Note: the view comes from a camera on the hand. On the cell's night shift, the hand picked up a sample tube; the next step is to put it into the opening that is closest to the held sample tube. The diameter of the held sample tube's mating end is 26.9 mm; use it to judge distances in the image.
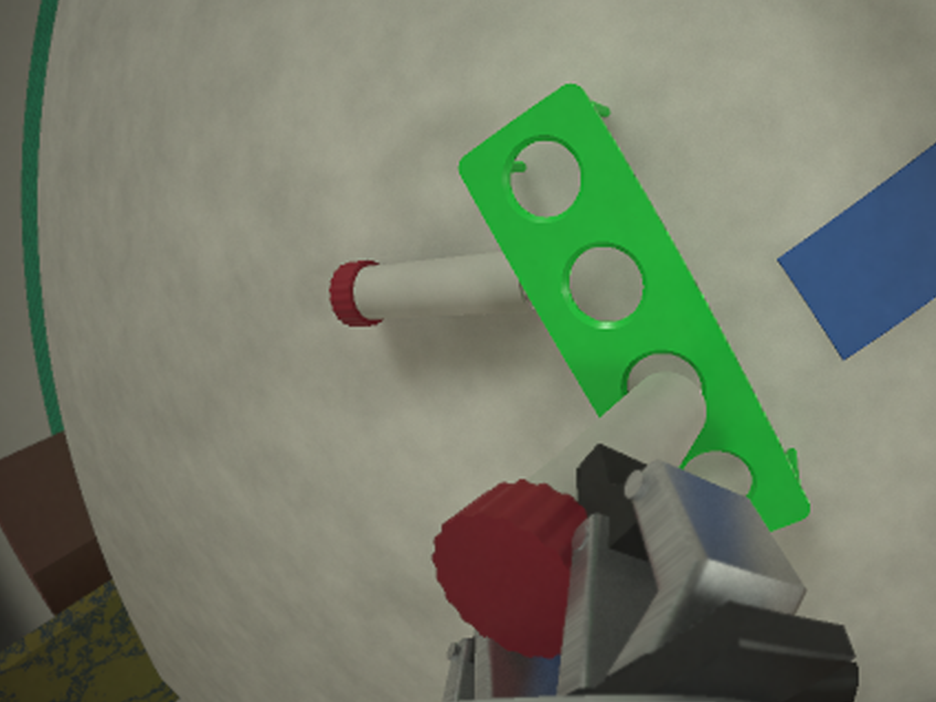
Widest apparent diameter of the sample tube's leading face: 69 px
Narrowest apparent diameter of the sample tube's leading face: 63 px
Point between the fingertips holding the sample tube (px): [576, 518]

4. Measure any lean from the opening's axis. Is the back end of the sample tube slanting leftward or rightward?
It slants leftward.

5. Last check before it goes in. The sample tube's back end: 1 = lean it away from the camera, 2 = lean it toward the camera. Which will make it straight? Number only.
1

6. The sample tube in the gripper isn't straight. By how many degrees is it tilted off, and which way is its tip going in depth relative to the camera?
2°, tip away from the camera

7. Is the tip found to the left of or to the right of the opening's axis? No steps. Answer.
Right

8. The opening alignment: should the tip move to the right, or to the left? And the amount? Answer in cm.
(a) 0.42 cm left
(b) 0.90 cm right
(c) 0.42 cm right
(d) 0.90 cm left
a
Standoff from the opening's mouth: 0.98 cm
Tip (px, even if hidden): [669, 408]
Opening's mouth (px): [663, 391]
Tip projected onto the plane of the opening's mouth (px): [673, 397]
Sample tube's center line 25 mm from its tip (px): [646, 435]
